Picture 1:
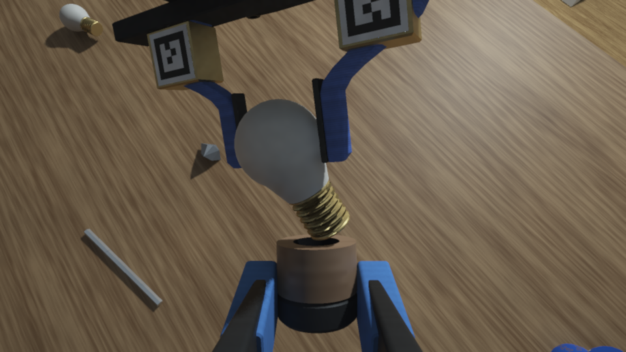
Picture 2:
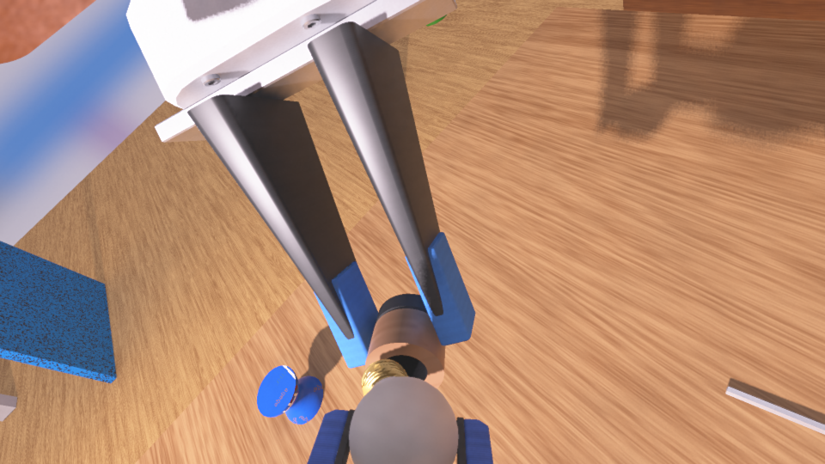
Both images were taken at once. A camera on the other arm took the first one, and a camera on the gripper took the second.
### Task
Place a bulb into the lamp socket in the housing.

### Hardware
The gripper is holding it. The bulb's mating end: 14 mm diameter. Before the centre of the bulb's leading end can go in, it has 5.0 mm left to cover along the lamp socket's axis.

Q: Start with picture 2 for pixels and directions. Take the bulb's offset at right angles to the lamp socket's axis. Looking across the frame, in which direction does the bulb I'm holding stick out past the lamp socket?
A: To the left.
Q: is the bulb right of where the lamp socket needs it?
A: no
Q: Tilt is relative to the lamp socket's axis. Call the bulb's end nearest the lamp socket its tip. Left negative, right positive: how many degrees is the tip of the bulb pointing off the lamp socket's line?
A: -14°
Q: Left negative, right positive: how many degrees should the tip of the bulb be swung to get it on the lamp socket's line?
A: 14°
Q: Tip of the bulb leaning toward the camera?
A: No
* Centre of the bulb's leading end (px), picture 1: x=330, y=226
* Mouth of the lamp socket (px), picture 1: x=316, y=241
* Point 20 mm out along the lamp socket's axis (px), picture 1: x=315, y=177
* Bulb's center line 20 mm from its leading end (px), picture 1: x=297, y=172
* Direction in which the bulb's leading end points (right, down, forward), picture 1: [0.50, 0.82, 0.28]
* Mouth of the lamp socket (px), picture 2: x=404, y=371
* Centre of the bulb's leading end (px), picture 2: x=383, y=380
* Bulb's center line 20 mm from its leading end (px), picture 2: x=396, y=413
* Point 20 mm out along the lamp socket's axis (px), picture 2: x=395, y=431
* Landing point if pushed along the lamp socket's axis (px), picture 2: x=386, y=367
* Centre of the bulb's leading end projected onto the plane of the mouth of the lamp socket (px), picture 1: x=331, y=243
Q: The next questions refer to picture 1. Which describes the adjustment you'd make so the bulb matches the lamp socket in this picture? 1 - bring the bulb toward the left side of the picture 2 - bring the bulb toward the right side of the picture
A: 1
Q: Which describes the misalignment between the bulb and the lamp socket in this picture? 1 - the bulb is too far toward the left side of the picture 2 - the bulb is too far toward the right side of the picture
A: 2
